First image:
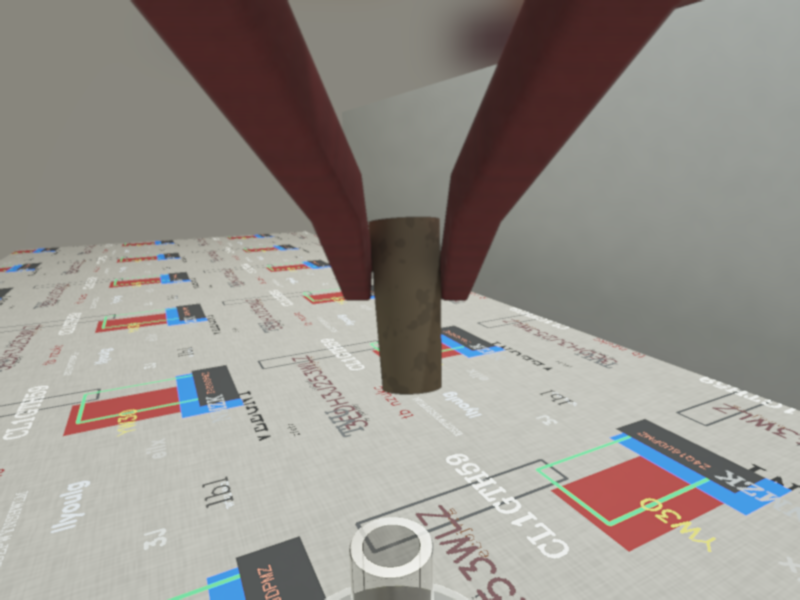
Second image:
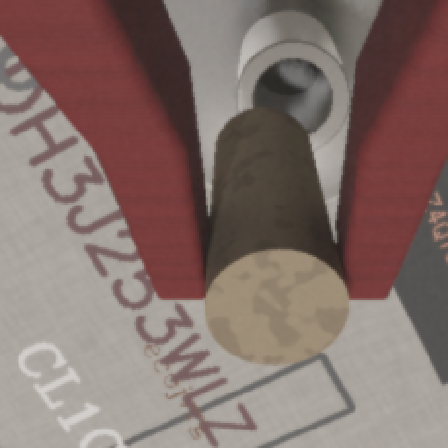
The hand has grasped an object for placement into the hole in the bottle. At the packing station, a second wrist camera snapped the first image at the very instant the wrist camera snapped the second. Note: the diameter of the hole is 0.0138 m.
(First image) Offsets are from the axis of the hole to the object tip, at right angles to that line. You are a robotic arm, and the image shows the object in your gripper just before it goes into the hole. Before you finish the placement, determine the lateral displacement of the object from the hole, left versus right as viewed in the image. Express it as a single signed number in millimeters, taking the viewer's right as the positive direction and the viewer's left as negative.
+5.0 mm
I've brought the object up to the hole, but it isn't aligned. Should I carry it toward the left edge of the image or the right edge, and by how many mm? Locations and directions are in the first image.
The left edge, 5.0 mm
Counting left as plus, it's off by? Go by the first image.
-5.0 mm
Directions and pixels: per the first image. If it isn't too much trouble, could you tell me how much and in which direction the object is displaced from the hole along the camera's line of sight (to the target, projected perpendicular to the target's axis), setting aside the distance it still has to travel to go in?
2.7 mm toward the camera
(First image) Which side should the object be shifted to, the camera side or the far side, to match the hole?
The far side, 2.7 mm.
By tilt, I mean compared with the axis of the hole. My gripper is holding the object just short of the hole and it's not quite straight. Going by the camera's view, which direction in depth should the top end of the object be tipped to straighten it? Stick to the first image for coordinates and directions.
Toward the camera
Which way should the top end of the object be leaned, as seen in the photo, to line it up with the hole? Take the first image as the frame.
Right
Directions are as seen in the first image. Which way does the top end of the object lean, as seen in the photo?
Left
